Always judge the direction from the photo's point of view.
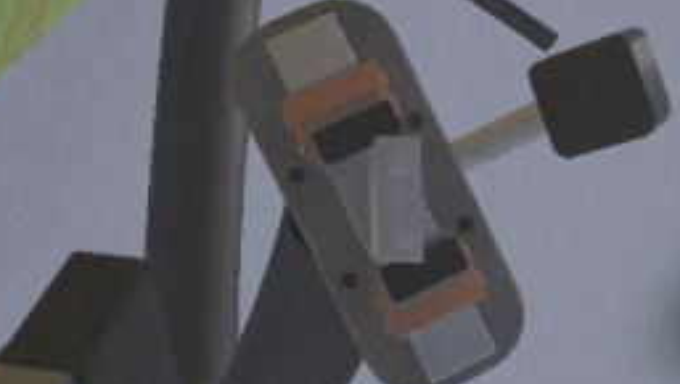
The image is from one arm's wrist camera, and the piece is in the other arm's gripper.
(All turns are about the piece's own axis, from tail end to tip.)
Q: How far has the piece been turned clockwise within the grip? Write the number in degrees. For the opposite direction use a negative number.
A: 24
